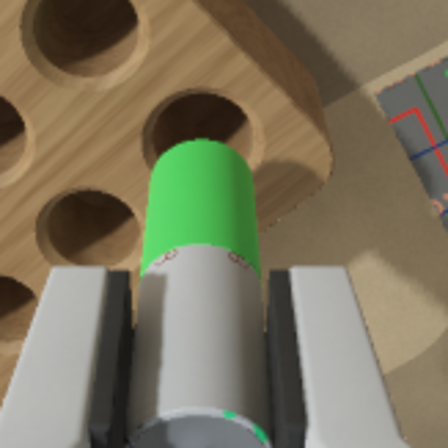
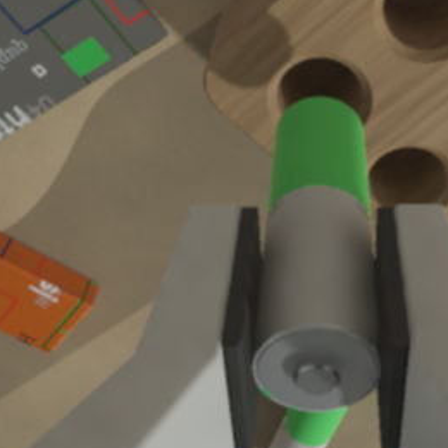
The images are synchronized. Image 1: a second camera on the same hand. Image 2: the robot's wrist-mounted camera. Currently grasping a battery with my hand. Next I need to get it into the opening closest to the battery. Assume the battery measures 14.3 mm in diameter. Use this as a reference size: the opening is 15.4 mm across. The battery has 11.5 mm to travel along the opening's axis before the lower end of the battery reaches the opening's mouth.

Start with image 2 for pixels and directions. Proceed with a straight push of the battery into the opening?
Yes. It's lined up and straight, so push it straight in.
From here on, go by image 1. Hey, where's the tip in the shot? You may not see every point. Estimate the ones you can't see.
(201, 184)
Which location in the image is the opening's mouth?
(203, 143)
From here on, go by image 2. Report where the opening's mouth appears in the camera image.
(319, 101)
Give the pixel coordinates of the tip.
(319, 134)
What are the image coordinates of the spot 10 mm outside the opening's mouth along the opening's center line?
(319, 130)
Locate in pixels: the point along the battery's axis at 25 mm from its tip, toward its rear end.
(318, 229)
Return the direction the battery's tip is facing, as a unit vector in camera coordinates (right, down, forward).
[0.00, -0.60, 0.80]
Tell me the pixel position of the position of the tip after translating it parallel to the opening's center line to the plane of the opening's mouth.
(320, 101)
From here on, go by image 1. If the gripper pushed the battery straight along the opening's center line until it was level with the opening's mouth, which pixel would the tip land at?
(202, 144)
